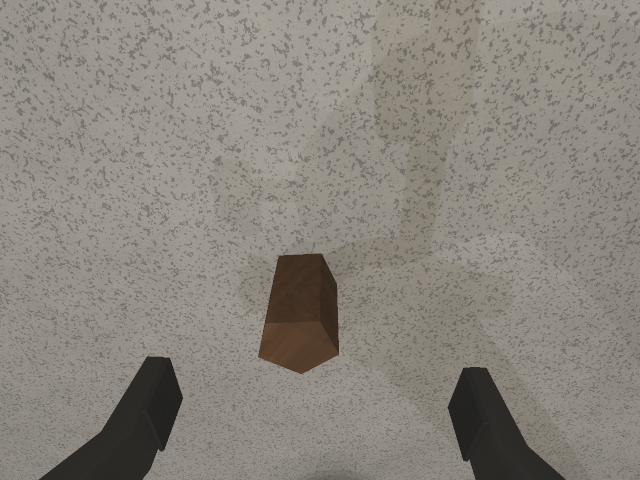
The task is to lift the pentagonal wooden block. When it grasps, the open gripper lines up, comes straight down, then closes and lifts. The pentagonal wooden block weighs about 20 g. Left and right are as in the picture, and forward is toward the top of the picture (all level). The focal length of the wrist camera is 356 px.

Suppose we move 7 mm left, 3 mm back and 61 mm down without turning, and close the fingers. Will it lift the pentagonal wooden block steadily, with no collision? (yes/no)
yes
